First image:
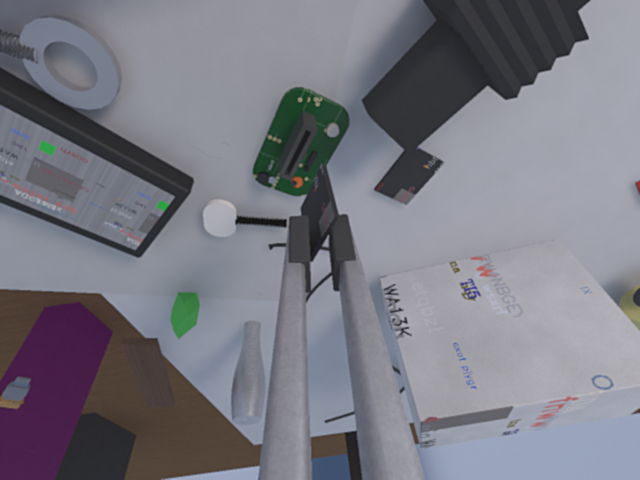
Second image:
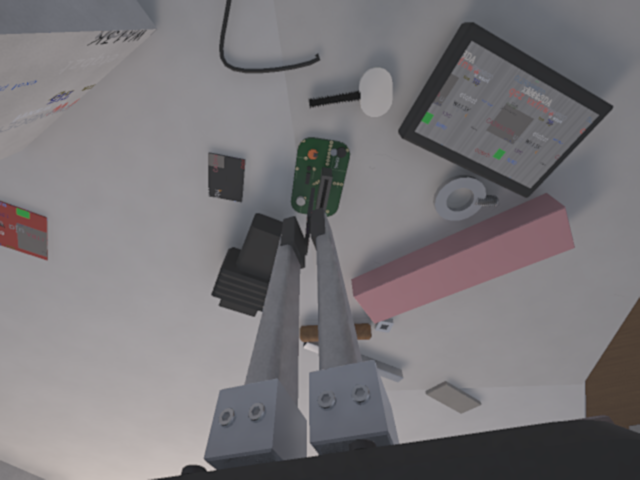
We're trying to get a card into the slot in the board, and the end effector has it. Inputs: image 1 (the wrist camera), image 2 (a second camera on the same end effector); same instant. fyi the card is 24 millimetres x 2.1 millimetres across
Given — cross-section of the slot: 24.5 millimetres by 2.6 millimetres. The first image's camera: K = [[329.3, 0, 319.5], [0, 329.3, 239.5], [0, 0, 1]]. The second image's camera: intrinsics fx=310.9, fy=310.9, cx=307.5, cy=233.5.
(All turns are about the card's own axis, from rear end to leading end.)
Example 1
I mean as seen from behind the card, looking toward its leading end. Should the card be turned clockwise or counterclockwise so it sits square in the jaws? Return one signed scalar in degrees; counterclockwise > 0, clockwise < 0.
23
